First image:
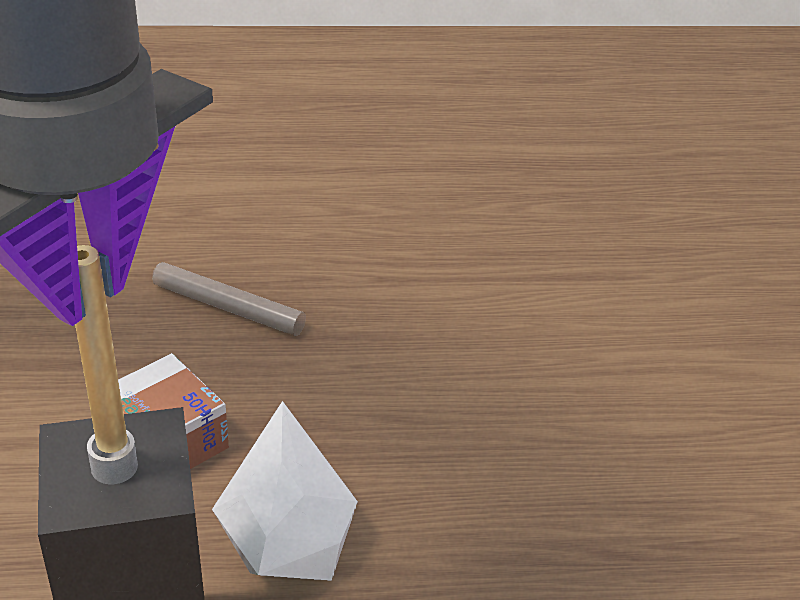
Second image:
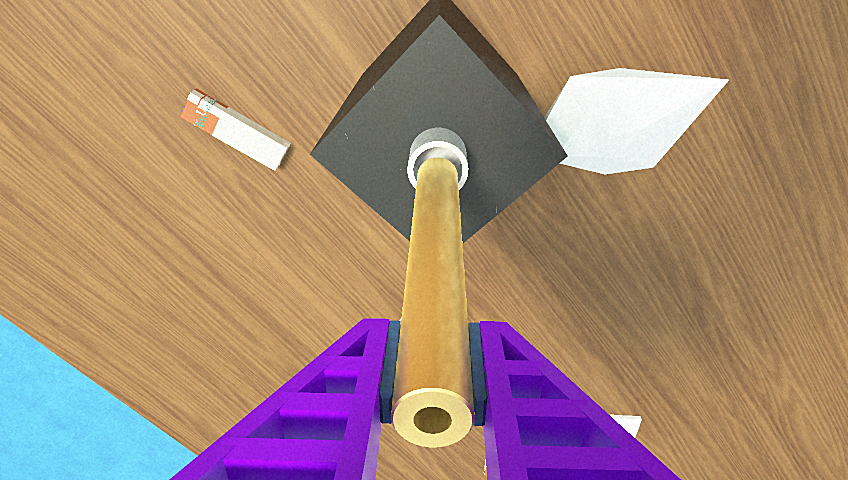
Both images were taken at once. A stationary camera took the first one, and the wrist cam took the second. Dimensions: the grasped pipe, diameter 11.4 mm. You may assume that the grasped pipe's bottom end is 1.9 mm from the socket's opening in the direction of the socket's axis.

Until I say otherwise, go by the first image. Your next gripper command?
It's lined up and straight, so push it straight in.
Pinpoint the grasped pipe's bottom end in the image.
(112, 441)
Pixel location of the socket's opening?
(110, 443)
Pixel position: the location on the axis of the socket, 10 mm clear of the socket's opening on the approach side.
(107, 425)
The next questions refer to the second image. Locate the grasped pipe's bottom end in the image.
(437, 176)
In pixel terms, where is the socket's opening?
(437, 170)
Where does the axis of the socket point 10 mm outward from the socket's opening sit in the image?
(437, 184)
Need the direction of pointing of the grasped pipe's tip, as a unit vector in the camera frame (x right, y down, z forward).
[0.02, -0.49, 0.87]
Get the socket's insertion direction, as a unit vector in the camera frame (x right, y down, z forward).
[0.02, -0.49, 0.87]
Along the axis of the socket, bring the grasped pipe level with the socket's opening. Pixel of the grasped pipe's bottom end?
(437, 173)
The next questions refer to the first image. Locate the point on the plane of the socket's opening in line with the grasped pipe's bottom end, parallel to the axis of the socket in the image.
(112, 445)
